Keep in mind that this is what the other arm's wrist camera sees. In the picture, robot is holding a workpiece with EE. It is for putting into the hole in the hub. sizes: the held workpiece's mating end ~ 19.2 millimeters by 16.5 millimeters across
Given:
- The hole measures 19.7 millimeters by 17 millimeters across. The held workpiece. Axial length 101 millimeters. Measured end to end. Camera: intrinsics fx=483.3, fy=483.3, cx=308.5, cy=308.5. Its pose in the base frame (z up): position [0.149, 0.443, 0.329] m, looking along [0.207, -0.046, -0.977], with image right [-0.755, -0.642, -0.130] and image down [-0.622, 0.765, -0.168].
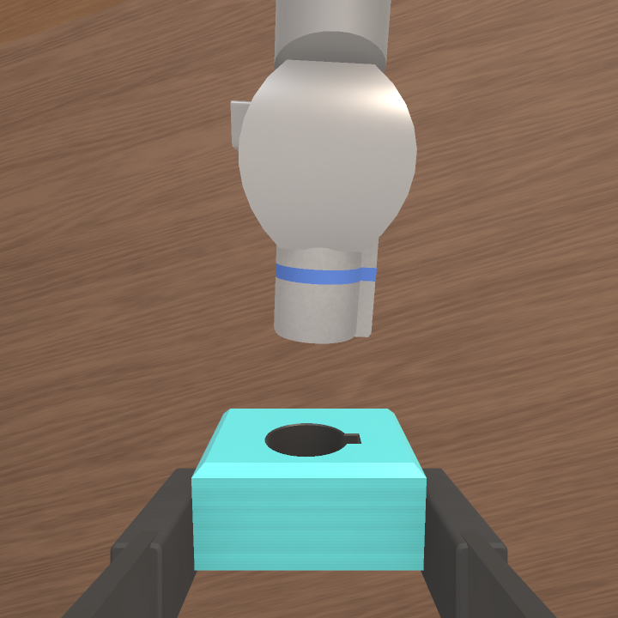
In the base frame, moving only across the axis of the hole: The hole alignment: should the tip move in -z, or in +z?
-z

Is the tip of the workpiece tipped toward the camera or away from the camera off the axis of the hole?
Away

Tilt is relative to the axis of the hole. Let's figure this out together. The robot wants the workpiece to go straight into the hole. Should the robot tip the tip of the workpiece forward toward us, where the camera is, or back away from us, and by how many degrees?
Forward toward us, 5 degrees.

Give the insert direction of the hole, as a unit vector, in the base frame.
[-0.59, 0.75, -0.30]

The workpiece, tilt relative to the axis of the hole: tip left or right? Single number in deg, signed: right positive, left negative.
-3

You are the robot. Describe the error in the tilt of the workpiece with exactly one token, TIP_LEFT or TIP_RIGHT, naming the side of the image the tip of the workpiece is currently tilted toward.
TIP_LEFT

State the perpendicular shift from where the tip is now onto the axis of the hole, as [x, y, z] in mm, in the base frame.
[2.3, 0.6, -2.9]

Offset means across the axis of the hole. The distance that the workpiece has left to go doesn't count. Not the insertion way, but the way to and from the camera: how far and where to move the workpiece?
3 mm farther from the camera

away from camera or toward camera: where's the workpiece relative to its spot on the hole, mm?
toward camera, 3 mm

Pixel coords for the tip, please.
(315, 332)

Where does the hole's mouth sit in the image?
(306, 438)

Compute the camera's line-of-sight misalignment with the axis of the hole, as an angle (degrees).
67

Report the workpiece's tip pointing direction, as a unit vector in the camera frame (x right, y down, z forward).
[-0.05, 0.97, 0.22]

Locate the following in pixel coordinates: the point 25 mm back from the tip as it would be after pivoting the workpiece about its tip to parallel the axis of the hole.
(315, 204)

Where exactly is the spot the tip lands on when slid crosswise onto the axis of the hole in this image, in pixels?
(306, 329)
